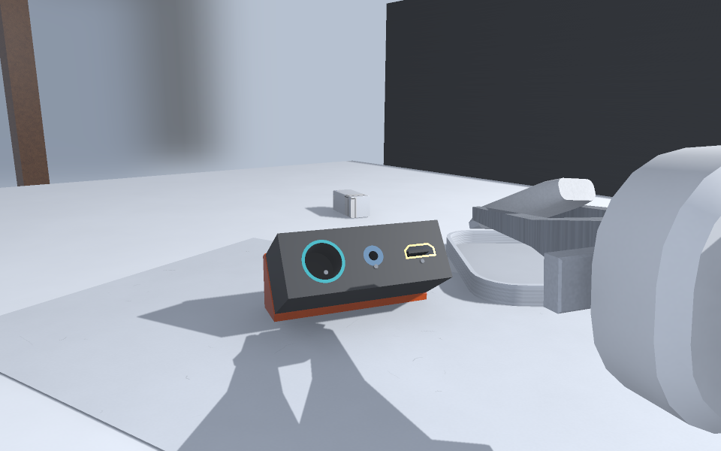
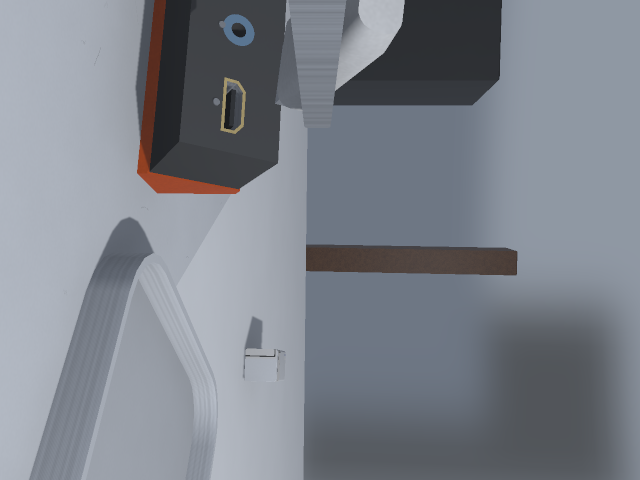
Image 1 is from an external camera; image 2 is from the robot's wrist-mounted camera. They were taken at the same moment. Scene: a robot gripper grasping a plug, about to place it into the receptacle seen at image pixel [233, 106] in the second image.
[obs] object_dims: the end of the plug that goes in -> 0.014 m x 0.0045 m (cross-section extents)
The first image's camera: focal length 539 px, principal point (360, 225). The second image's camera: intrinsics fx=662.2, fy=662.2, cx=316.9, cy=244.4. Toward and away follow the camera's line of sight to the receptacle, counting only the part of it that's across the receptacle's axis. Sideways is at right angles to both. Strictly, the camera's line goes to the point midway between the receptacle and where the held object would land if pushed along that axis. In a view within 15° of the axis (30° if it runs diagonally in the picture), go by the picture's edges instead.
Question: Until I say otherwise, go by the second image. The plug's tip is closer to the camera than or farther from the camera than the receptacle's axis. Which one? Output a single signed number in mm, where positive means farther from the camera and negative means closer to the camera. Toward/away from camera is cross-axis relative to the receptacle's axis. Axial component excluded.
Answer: -8.8
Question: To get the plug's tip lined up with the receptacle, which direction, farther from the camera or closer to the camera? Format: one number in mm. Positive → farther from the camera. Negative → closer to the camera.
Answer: 8.8
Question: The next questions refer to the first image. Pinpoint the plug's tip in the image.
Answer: (481, 223)
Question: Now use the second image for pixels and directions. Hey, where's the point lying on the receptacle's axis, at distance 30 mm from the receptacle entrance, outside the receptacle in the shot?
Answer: (279, 62)
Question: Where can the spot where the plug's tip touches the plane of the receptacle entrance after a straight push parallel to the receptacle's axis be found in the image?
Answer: (223, 134)
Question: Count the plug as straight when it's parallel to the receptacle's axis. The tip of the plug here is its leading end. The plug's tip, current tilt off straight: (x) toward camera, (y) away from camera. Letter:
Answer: y
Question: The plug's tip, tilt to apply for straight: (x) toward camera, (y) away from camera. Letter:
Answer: x
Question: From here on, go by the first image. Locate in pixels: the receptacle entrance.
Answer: (419, 250)
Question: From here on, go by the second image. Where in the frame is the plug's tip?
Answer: (287, 76)
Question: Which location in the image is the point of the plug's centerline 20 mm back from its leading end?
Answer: (318, 45)
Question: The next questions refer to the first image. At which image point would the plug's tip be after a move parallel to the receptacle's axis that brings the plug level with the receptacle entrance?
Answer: (437, 253)
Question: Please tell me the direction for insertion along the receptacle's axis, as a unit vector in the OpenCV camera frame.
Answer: [-0.33, 0.36, 0.87]
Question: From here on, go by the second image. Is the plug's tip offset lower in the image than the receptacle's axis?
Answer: Yes
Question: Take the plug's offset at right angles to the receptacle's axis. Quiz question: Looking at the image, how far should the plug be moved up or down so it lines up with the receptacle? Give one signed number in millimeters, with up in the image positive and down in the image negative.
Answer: +3.7 mm
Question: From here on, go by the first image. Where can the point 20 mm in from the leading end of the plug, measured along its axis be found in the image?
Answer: (515, 211)
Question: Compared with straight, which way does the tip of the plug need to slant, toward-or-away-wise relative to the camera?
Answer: Away from the camera
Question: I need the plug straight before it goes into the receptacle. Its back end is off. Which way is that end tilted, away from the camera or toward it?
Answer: Away from the camera.
